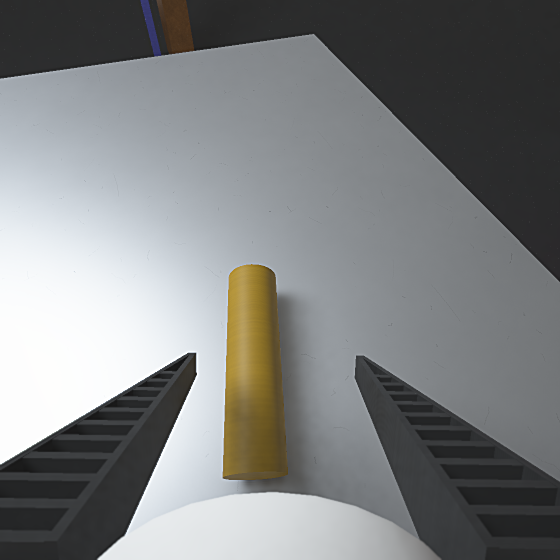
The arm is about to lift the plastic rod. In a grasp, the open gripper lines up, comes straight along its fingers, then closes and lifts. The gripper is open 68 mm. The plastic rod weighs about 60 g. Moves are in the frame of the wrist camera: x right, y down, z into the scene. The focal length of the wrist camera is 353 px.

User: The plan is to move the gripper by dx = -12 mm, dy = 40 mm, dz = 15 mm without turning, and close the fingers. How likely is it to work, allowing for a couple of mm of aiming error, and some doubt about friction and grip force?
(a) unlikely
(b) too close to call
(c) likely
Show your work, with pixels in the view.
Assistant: Open fingertips: [178, 441] and [322, 443]
Their height above the table: 9 mm
Way in: clear.
The fingers overlap it by 24 mm from their tips.
Width at the pads: 28 mm
Once gripped, the pads press on it head-on.
Weight: about 60 g
Center of mass: [253, 361]
The pads can hold that.
Answer: c
